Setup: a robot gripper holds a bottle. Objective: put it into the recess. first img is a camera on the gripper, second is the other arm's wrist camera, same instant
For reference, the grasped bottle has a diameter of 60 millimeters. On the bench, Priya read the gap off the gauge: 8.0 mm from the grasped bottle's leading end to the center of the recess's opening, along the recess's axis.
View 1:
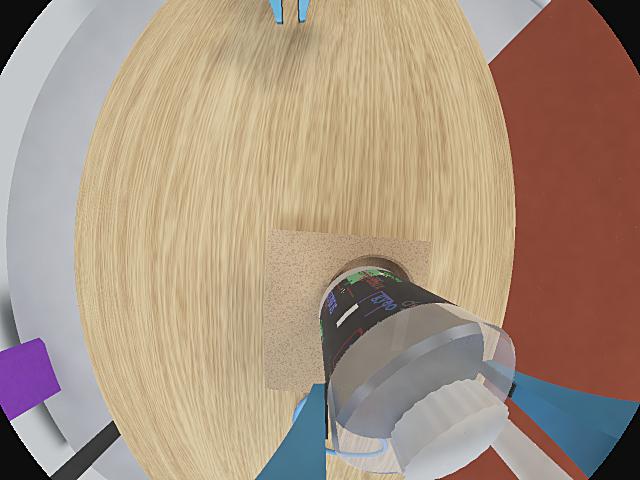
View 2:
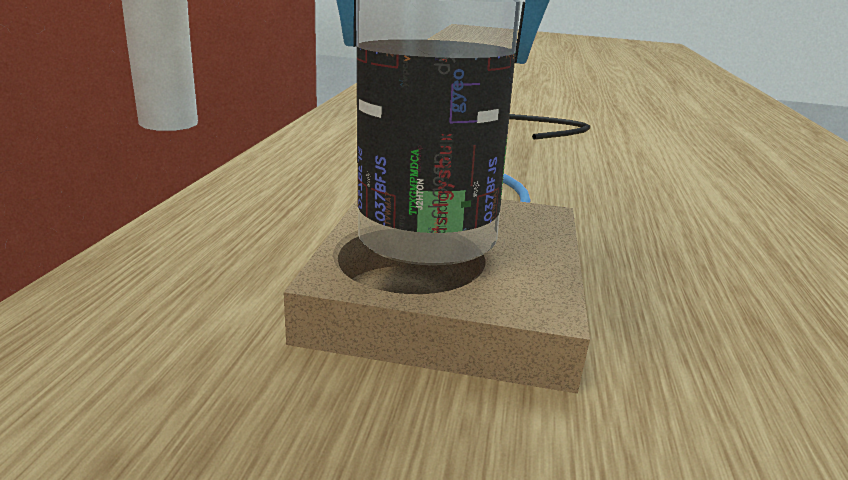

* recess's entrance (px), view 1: (372, 302)

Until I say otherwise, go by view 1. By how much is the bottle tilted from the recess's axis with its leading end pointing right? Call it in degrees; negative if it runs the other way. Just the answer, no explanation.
-2
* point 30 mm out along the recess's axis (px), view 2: (413, 190)
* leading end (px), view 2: (427, 236)

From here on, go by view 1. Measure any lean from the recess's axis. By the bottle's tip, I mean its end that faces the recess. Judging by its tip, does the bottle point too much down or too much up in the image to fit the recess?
up

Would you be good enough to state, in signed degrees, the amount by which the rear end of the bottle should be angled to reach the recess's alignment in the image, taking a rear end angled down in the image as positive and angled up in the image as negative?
-2°
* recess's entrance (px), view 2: (409, 254)

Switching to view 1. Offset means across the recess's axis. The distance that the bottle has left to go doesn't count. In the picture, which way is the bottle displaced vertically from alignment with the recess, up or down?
Down

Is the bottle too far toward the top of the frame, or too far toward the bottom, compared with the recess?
Too far toward the bottom
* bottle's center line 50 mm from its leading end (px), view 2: (432, 121)
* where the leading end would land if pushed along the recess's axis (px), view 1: (362, 307)
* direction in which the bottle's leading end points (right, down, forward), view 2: [-0.04, 0.91, 0.41]
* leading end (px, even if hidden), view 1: (365, 311)
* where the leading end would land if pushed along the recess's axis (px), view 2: (426, 252)

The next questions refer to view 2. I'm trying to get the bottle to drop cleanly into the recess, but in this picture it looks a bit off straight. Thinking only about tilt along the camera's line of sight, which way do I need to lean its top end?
Toward the camera

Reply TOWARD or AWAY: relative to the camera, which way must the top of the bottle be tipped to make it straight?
TOWARD

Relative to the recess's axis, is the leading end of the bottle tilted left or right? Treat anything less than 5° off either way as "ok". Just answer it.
ok

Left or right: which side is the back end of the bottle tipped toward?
Left
